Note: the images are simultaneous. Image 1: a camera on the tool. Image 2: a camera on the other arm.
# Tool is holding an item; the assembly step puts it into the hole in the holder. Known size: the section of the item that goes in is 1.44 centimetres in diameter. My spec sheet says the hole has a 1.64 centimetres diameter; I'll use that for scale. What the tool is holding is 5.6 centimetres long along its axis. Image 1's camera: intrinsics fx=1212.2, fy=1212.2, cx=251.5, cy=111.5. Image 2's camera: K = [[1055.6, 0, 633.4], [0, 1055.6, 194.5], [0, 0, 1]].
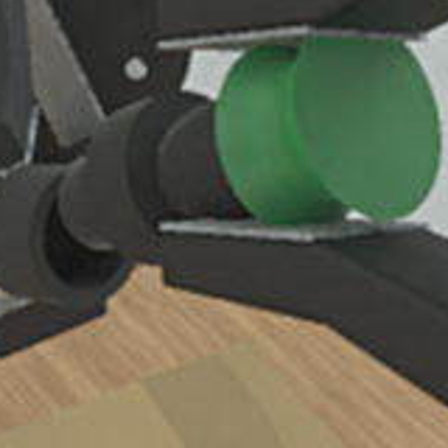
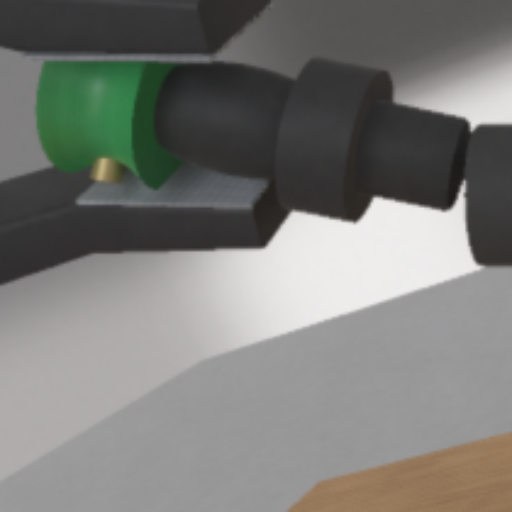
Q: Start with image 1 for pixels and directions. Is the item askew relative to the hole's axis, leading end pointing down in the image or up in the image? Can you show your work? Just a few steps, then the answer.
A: Leading end at (97, 203)
50 mm back along its center line: (332, 127)
If it were straight, that would be at (352, 215)
The difference has a component of 85.7 px up in the image
At about 8.27 px/mm, that's 85.7 / 8.27 = 10.4 mm
Its rear end leans asin(10.4 / 50) = 12° that way, so its leading end points down in the image
Answer: down

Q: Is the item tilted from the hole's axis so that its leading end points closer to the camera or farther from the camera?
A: farther

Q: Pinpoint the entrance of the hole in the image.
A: (87, 235)

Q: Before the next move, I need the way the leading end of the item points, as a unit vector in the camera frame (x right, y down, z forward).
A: [-0.66, 0.24, 0.71]

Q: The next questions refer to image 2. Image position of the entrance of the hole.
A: (480, 195)

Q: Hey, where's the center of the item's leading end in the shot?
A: (459, 165)

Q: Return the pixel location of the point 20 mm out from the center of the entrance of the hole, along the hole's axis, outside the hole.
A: (351, 195)

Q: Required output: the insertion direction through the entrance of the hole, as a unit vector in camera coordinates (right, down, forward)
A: [1.00, 0.00, -0.08]

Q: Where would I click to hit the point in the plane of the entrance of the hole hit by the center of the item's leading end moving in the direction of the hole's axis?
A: (477, 165)

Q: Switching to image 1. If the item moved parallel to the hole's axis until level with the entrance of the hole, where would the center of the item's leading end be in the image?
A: (86, 202)

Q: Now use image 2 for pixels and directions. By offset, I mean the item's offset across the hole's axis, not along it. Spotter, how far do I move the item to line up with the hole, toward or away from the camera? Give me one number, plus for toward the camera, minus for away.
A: -2.5 mm
